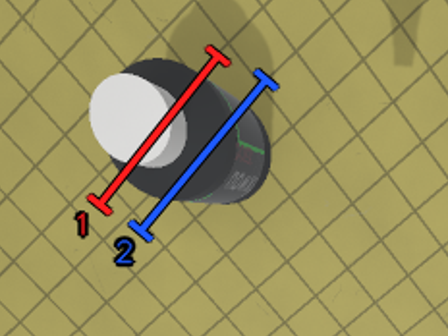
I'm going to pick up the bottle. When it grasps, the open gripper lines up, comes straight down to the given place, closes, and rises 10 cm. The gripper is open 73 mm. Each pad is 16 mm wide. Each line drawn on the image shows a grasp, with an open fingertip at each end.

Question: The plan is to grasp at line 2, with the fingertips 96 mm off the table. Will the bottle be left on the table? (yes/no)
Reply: yes
